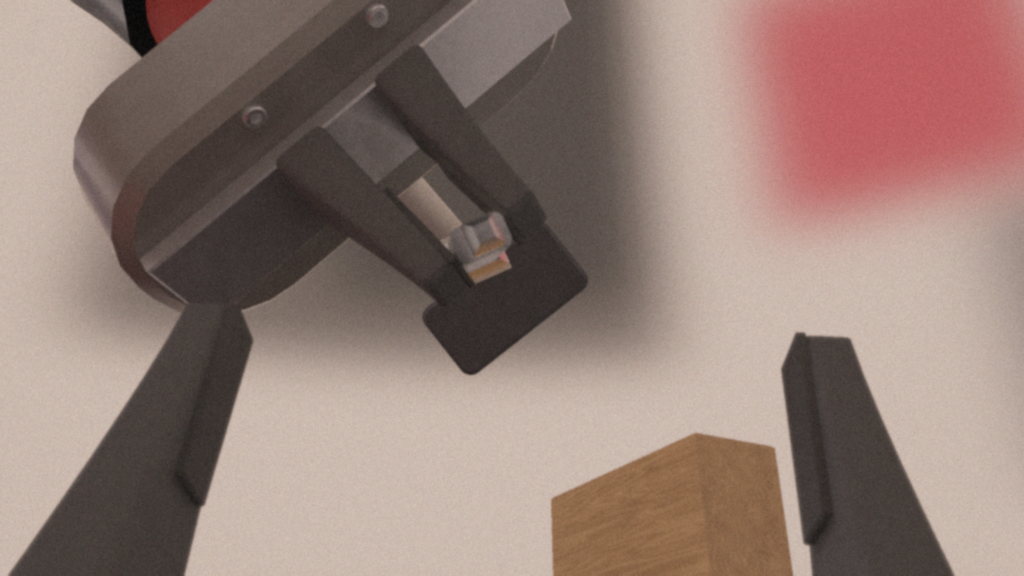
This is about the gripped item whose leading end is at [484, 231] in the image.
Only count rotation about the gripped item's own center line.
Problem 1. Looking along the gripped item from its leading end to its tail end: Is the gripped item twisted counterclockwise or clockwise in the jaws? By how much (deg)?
Clockwise, 17 deg
